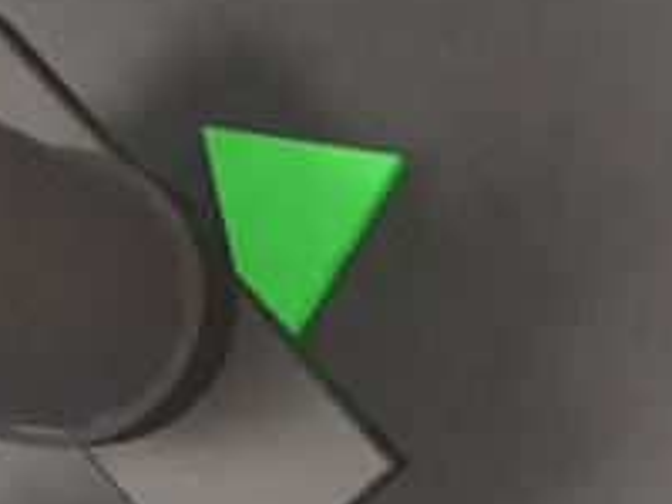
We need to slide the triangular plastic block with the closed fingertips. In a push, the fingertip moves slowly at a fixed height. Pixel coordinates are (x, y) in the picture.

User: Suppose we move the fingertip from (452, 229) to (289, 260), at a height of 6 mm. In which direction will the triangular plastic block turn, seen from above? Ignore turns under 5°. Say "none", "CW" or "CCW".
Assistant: CW
